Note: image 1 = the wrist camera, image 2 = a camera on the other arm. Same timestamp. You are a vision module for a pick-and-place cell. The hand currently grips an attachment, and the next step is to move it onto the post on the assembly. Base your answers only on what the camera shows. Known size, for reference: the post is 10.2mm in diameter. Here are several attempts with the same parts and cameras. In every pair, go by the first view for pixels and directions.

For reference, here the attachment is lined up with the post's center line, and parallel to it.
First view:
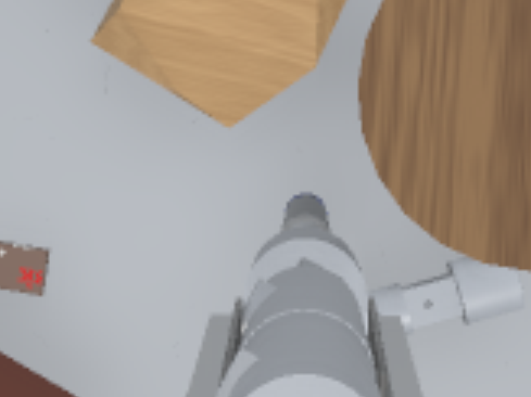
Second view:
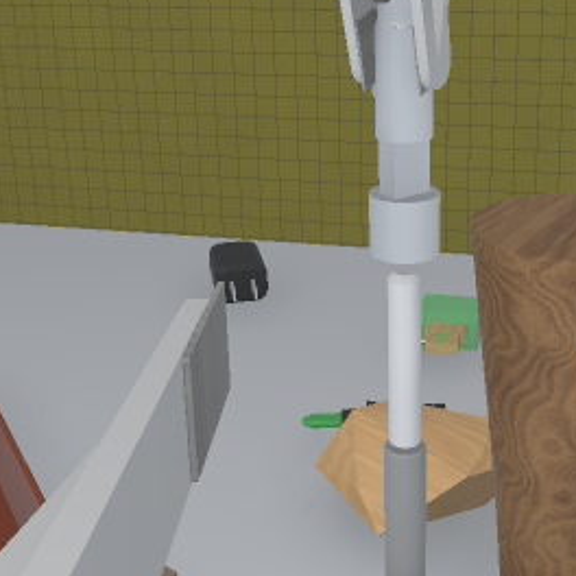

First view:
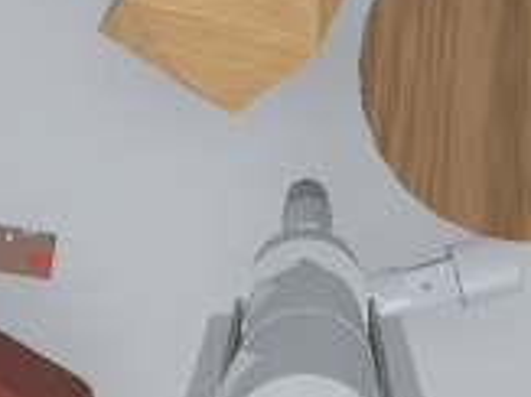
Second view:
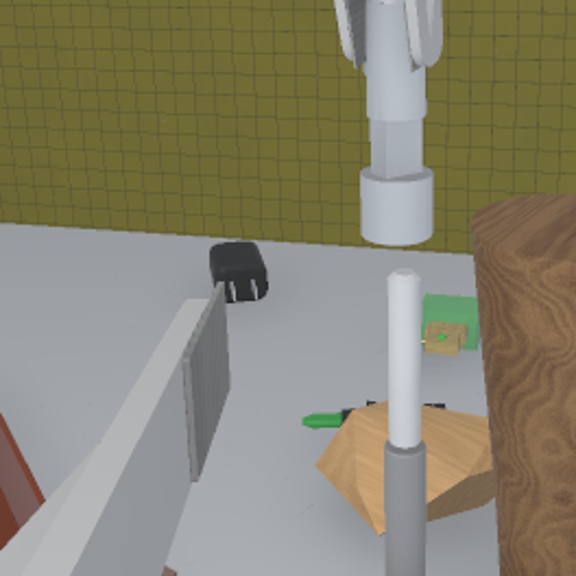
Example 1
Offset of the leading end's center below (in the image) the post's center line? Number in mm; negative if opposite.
4.3

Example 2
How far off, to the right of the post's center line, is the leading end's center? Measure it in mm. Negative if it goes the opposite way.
-0.4

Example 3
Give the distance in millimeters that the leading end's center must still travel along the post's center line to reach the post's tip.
13.3 mm

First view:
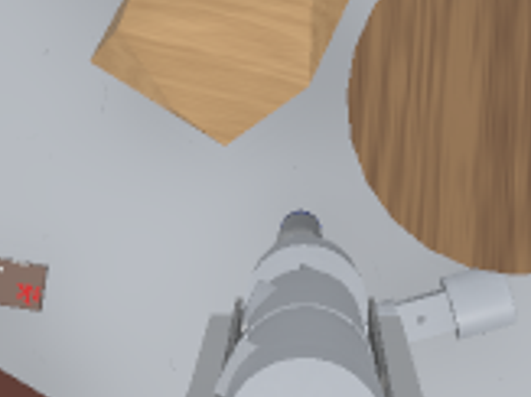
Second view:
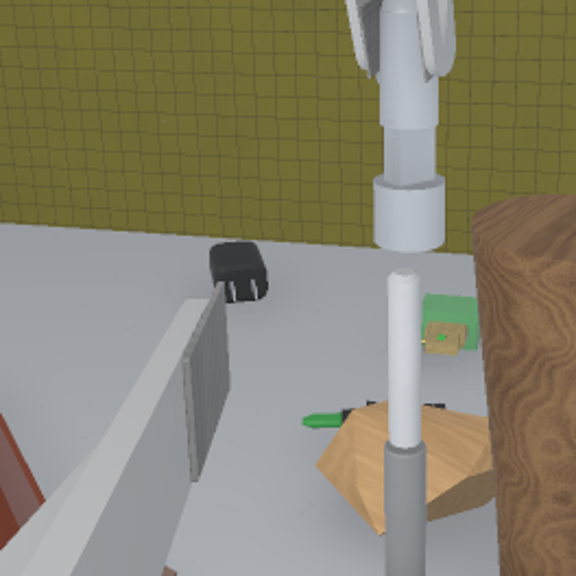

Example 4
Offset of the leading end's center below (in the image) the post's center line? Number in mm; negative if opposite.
0.3

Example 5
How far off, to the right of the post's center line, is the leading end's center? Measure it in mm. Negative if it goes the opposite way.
1.7

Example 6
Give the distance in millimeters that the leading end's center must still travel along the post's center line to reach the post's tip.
10.2 mm

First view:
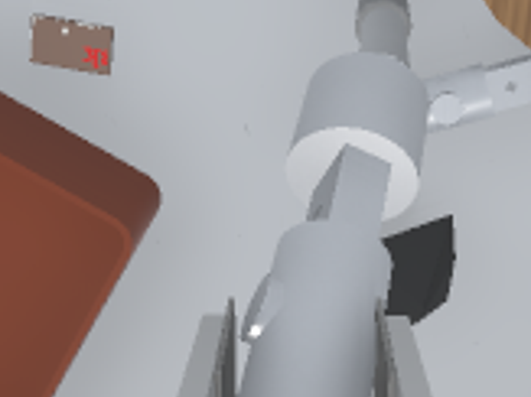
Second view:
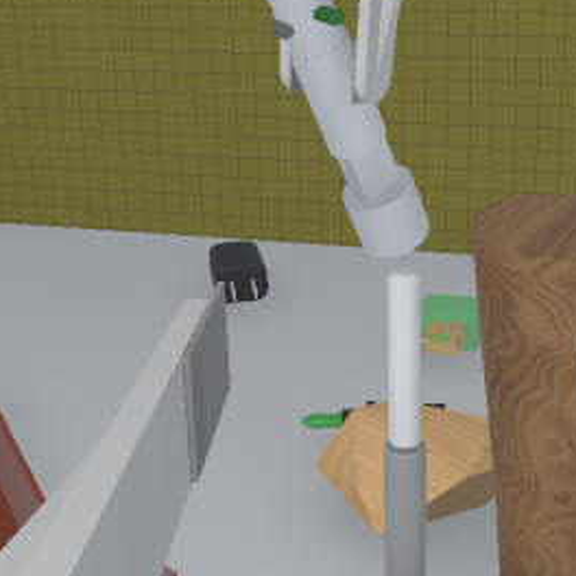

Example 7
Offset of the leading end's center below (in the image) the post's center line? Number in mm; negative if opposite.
0.2

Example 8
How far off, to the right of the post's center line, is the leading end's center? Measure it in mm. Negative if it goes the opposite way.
-2.7

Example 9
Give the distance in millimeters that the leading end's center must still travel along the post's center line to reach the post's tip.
11.4 mm

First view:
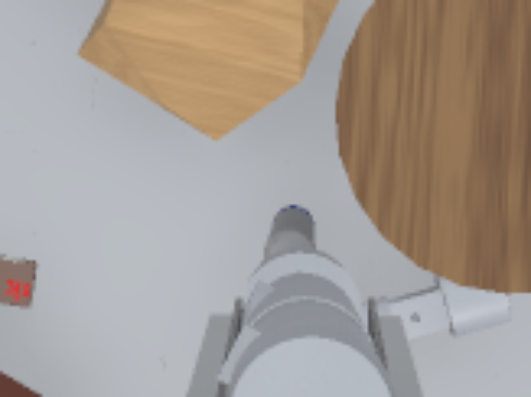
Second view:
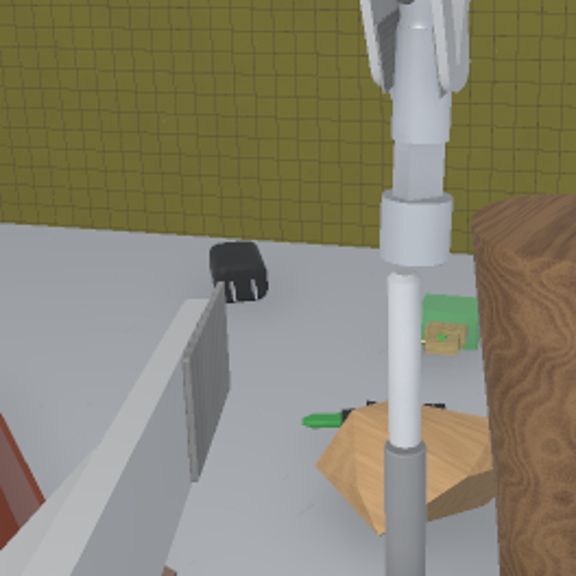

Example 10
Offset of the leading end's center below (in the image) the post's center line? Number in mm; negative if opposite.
-0.1

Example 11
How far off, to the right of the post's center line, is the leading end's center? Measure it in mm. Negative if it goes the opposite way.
3.1

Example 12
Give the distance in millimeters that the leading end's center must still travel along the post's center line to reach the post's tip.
5.2 mm

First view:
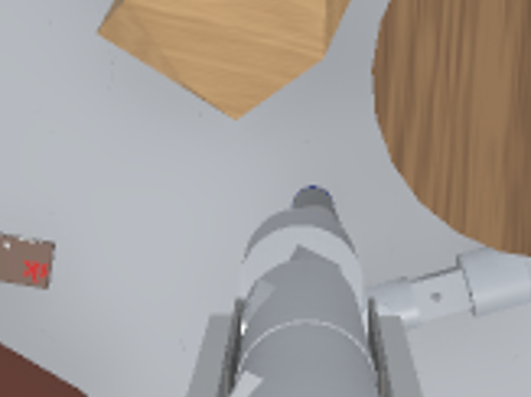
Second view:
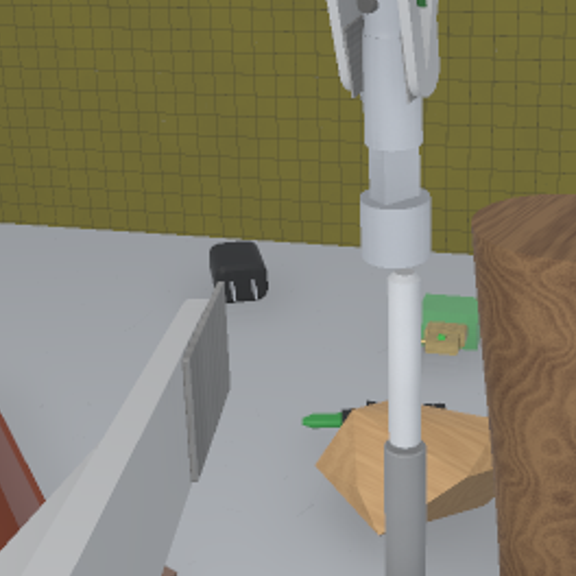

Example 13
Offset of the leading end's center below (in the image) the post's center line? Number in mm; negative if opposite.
-1.2

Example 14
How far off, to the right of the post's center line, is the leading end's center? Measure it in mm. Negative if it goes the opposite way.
-3.4

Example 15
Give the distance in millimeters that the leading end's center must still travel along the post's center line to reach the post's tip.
4.5 mm
